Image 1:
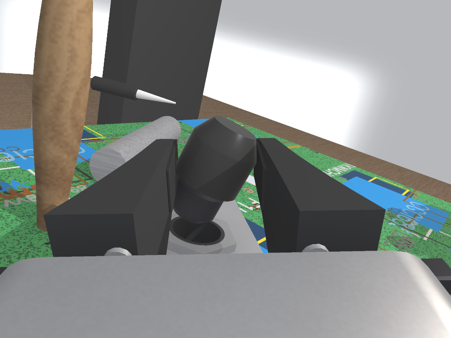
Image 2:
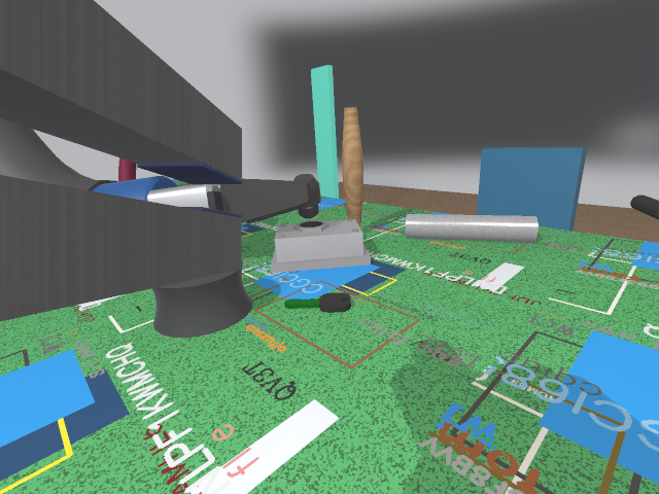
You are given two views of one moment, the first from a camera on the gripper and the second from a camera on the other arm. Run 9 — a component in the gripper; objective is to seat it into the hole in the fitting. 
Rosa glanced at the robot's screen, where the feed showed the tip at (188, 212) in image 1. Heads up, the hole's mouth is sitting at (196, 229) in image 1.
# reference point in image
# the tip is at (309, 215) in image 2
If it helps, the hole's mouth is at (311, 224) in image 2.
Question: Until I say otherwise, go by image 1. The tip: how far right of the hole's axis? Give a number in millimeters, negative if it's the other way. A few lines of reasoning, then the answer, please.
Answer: Tip at (188, 212), hole at (196, 229)
Gap along the axis ≈ 7.4 mm
Pushed straight in, it lands at (184, 229)
Its miss has a component of 11.9 px left
Scale that way ≈ 2.67 px/mm
Offset = 11.9 / 2.67 = 4.5 mm
So: -4.5

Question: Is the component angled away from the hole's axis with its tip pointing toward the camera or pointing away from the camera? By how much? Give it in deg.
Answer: Toward, 1°

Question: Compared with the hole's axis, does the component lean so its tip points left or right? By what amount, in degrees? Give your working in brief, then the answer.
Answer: Tip at (188, 212)
30 mm back along its center line: (227, 142)
If it were straight, that would be at (204, 134)
The difference has a component of 23.5 px right
At about 2.93 px/mm, that's 23.5 / 2.93 = 8.0 mm
Its top leans asin(8.0 / 30) = 15° that way, so its tip points left
So: Left, 15°

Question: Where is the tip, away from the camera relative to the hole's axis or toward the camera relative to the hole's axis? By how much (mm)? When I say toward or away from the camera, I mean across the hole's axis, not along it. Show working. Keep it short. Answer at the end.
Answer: Image 1: tip at (188, 212), hole at (196, 229)
Image 2: tip at (309, 215), hole at (311, 224)
Let g be the gap along the axis, d the offset away from image 1's camera, and s the offset to the right in image 1
s ≈ -4.5 mm
In image 1 it looks 5.3 mm out along the axis: 0.87 g + 0.48 d + 0.01 s = 5.3
In image 2 it looks -1.1 mm across the axis (right is positive): 0.97 d - 0.23 s = -1.1
Solving: g = 7.4 mm, d = -2.2 mm
So: Toward, 2.2 mm
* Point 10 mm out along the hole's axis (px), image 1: (202, 206)
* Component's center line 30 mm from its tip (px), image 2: (304, 184)
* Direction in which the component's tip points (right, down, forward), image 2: [0.09, 0.82, 0.56]
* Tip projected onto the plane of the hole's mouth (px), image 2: (309, 223)

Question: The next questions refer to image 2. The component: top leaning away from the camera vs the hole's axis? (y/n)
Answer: No

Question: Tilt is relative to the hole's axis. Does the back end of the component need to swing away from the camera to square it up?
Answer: Yes
